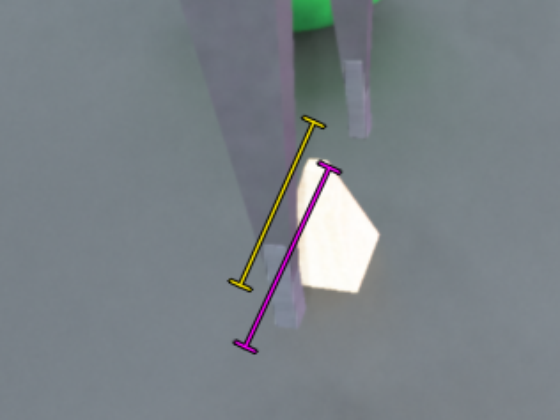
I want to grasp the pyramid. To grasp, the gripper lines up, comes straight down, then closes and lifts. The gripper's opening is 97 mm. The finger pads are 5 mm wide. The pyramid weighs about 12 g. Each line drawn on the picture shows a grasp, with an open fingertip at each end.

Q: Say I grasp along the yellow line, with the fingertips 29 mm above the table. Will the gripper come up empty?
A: Yes.
